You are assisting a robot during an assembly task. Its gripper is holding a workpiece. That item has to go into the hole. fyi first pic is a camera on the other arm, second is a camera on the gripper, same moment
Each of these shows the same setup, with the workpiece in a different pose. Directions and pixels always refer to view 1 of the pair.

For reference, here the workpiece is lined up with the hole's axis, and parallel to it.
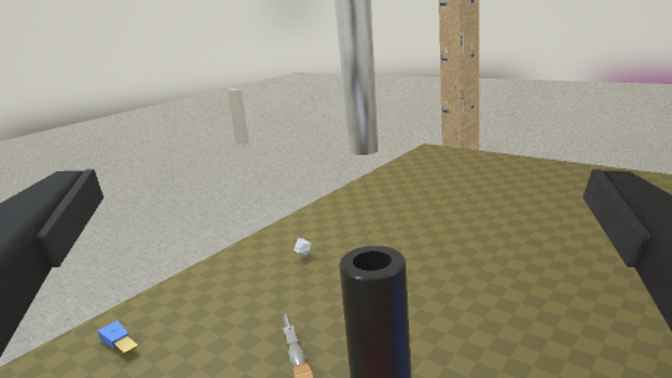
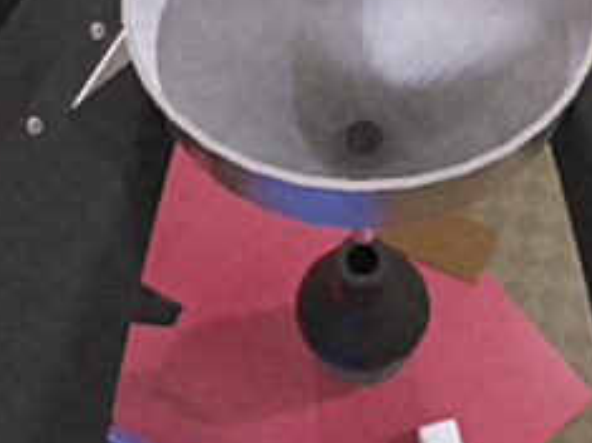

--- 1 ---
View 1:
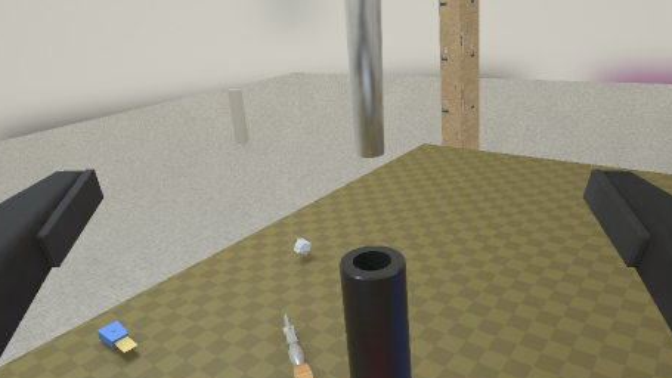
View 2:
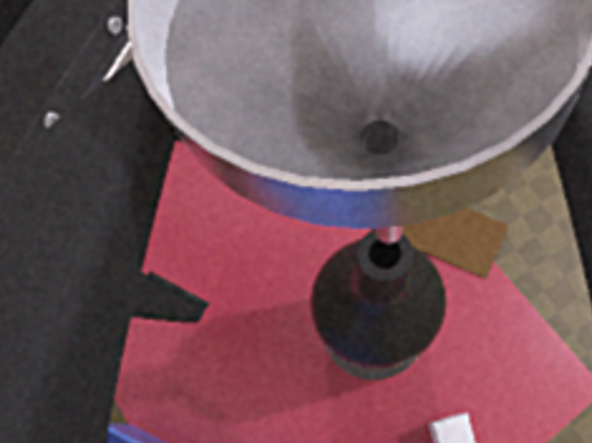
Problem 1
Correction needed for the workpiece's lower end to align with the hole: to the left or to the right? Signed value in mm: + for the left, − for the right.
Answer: +1.3
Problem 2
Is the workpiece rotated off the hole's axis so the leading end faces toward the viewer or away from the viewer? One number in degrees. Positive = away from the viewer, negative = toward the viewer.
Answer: +4
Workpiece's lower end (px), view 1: (370, 152)

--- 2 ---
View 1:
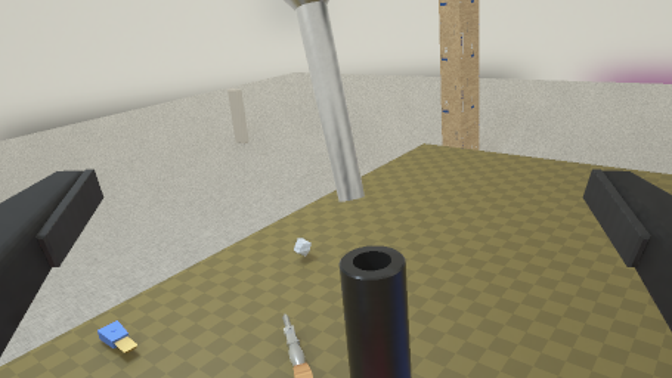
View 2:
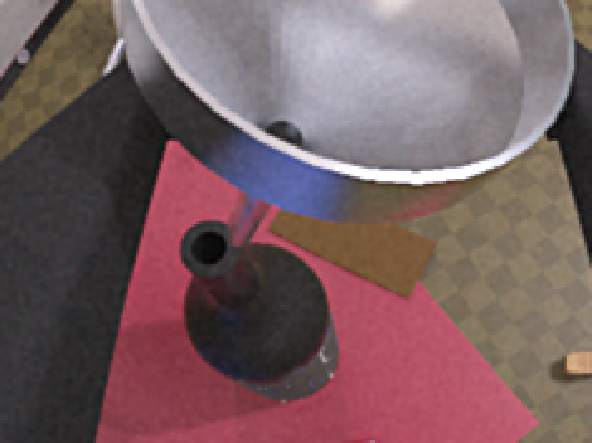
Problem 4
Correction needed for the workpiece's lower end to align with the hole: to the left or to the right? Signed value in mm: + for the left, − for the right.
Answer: -3.6
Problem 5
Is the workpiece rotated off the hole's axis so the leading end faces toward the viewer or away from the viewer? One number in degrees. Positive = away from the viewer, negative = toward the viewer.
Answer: -18
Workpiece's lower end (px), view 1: (351, 198)

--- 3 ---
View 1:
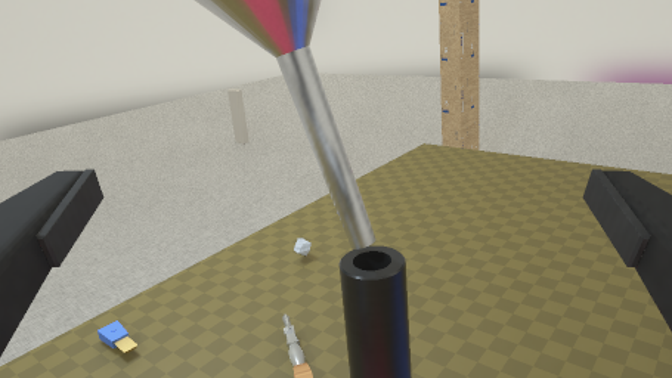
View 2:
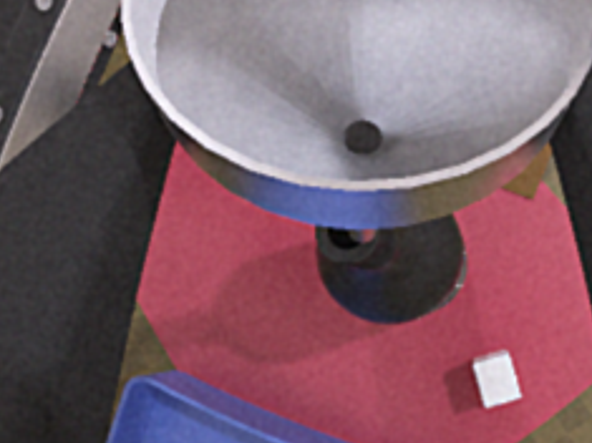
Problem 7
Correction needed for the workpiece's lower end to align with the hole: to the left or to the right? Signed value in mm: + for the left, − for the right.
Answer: -1.7
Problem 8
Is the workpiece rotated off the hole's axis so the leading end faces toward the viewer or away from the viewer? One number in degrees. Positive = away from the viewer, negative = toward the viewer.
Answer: -5
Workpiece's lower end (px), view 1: (363, 242)
